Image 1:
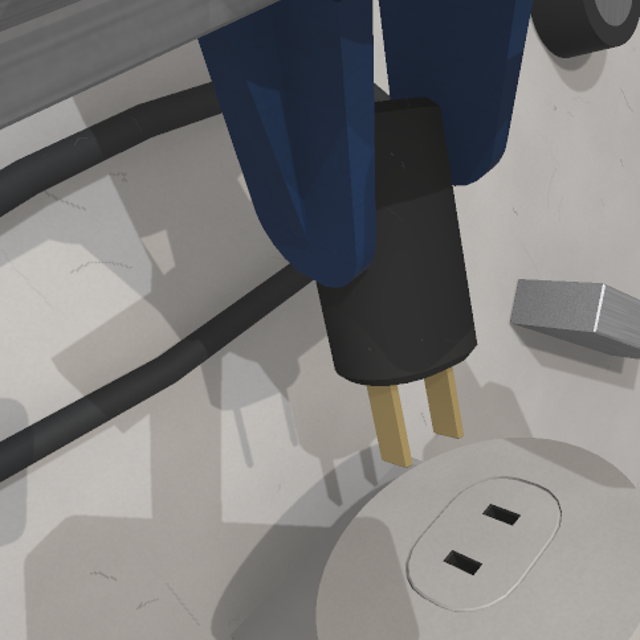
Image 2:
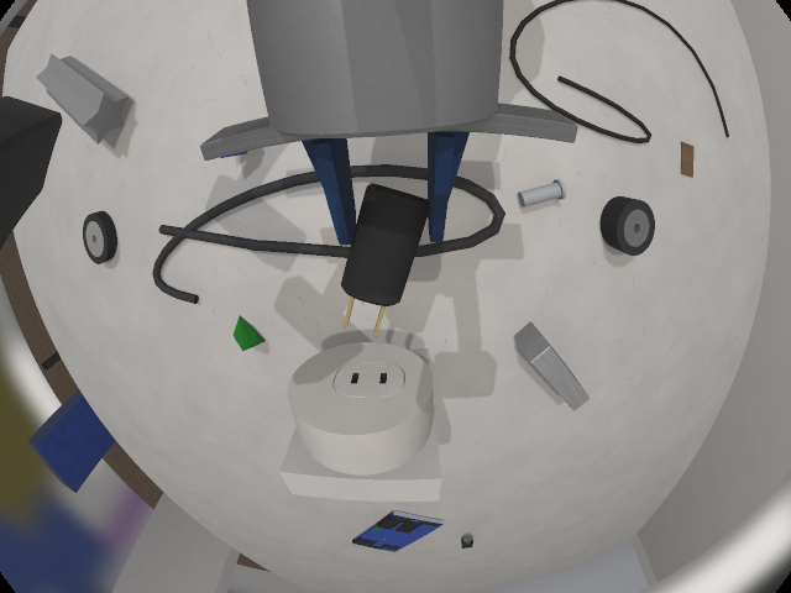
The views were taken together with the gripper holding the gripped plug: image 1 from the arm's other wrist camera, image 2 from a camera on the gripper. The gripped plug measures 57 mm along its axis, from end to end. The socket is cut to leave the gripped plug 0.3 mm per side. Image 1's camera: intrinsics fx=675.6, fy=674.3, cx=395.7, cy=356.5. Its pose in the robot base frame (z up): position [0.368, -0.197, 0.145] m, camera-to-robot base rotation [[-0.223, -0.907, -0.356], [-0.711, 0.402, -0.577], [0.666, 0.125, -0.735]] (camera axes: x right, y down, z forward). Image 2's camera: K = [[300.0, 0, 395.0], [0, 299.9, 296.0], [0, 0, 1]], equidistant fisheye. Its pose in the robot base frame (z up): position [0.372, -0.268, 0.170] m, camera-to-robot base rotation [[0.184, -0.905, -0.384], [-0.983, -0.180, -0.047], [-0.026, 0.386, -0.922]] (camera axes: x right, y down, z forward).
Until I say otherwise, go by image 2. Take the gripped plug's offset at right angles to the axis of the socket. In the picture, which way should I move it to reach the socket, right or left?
right
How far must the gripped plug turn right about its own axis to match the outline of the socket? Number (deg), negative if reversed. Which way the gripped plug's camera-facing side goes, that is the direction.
0
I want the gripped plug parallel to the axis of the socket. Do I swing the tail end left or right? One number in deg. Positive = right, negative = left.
-19
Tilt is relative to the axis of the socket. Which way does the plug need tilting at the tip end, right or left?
Right
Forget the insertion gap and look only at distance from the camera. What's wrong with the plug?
Too far from the camera.
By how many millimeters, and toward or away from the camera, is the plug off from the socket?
2.4 mm away from the camera.
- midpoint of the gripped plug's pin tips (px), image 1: (423, 449)
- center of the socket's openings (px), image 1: (482, 537)
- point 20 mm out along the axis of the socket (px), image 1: (446, 462)
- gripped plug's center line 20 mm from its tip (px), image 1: (403, 340)
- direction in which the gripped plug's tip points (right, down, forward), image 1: [0.18, 0.95, 0.26]
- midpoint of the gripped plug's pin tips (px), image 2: (360, 328)
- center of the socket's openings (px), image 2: (369, 378)
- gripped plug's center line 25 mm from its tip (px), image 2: (376, 272)
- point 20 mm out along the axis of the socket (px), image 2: (365, 340)
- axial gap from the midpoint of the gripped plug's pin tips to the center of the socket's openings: 24.1 mm
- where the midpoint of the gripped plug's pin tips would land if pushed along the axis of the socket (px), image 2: (365, 375)
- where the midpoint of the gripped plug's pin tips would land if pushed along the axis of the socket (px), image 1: (468, 540)
